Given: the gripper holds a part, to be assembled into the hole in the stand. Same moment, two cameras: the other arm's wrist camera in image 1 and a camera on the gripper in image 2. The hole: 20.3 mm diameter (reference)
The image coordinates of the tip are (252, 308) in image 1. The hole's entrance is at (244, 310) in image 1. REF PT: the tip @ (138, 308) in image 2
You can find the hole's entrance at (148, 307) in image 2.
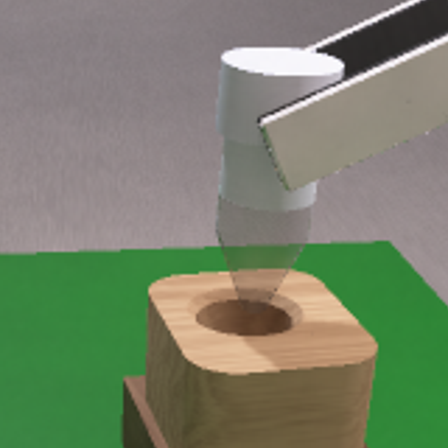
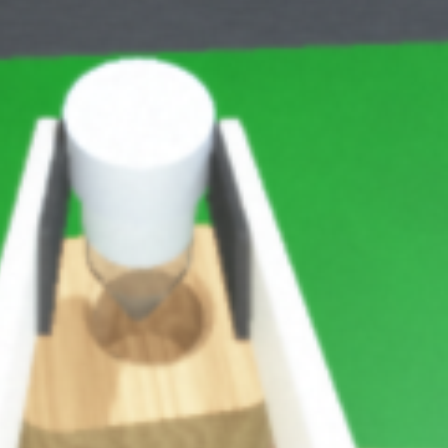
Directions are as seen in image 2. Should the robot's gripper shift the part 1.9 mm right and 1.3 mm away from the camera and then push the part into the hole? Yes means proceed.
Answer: Yes. It's already straight, so go ahead.
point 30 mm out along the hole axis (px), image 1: (255, 170)
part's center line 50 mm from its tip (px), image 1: (282, 62)
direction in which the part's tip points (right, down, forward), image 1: [-0.04, 0.86, 0.50]
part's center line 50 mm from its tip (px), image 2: (138, 111)
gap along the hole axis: 1.4 mm
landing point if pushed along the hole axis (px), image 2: (138, 313)
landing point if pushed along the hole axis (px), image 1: (252, 314)
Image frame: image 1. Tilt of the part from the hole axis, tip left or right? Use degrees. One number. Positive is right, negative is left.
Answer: -2
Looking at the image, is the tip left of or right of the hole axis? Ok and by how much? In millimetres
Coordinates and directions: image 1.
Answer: right, 1.6 mm
